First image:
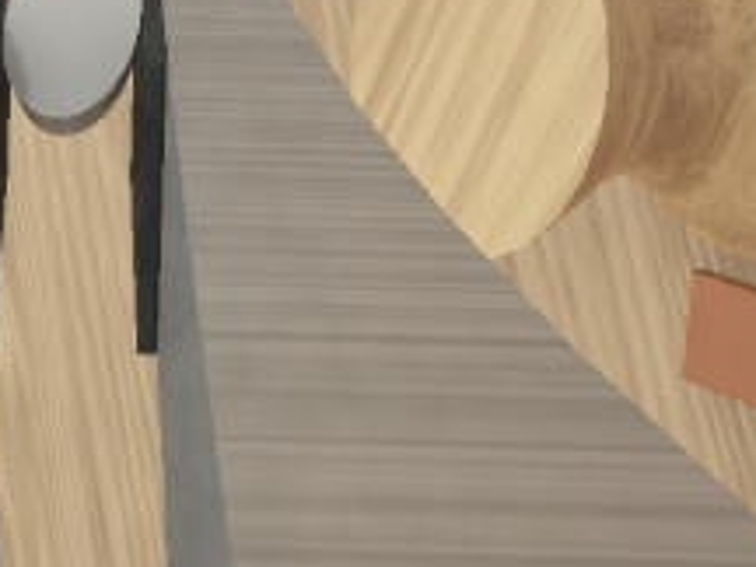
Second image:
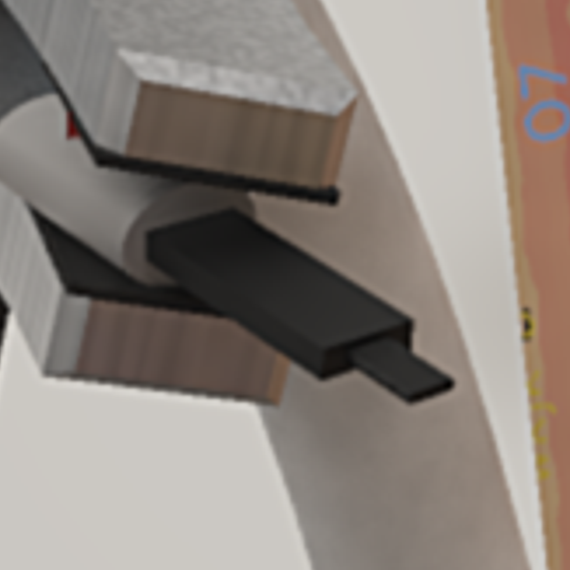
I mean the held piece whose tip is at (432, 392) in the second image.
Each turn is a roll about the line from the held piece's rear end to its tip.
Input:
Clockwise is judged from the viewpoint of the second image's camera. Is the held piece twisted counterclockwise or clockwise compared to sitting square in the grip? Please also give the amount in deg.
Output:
15° counterclockwise
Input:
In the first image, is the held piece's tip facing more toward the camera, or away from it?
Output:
Away
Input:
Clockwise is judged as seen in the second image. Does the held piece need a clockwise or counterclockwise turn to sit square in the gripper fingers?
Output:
Clockwise
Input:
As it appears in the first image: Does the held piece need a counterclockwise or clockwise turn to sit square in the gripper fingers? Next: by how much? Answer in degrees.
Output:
15° counterclockwise
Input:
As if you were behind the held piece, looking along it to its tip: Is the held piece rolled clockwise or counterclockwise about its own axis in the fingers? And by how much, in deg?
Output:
15° clockwise
